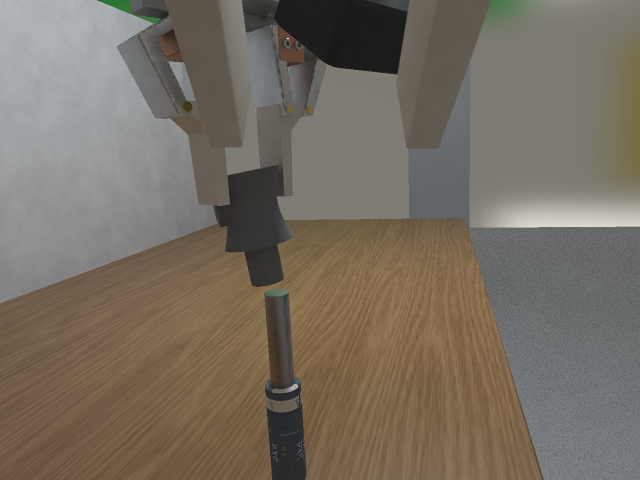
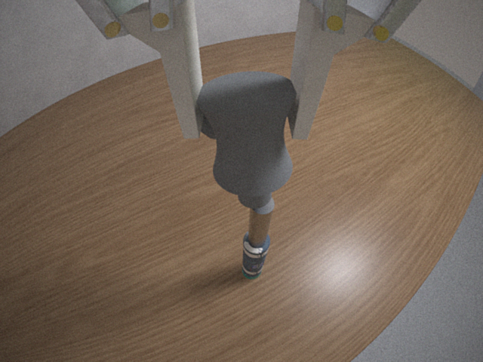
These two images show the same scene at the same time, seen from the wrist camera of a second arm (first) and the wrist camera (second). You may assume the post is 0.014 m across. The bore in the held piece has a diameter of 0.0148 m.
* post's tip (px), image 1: (276, 292)
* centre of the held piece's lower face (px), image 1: (268, 281)
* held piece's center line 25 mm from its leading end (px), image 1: (258, 238)
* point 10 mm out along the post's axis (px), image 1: (275, 275)
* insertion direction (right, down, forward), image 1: [0.05, 0.98, 0.18]
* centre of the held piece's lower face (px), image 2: (254, 195)
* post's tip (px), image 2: (262, 203)
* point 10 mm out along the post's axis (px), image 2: (263, 193)
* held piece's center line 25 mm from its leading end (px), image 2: (252, 161)
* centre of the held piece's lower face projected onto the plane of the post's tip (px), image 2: (254, 202)
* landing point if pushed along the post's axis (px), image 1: (269, 294)
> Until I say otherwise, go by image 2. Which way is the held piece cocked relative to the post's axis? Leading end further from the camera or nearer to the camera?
nearer
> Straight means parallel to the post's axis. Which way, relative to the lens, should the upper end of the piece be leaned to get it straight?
Toward the lens
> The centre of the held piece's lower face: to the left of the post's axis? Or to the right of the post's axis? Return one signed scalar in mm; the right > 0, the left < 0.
-4.8
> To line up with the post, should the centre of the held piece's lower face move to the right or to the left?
right
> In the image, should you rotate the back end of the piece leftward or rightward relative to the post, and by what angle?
Rightward, 6°
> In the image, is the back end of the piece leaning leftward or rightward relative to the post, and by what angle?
Leftward, 6°
